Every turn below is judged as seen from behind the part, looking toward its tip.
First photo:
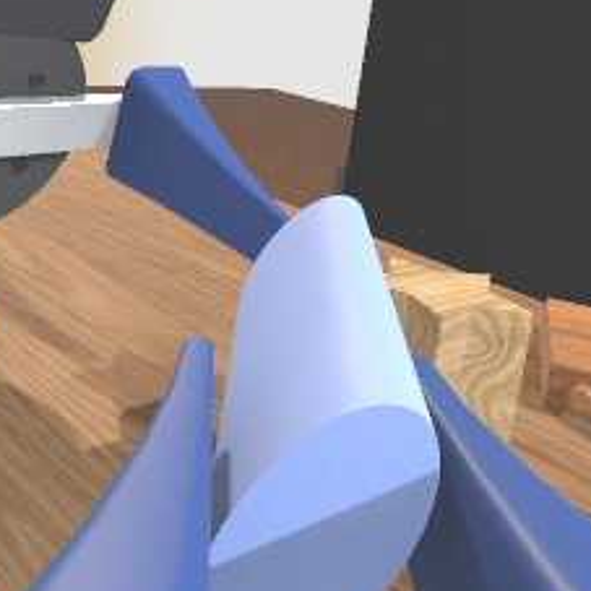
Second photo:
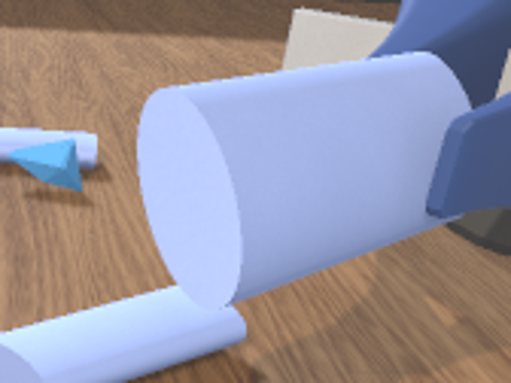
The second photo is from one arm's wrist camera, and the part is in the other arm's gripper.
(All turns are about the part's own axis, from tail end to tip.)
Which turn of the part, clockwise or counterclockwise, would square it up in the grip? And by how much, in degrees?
29.4 degrees counterclockwise
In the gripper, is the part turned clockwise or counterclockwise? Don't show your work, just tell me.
Clockwise
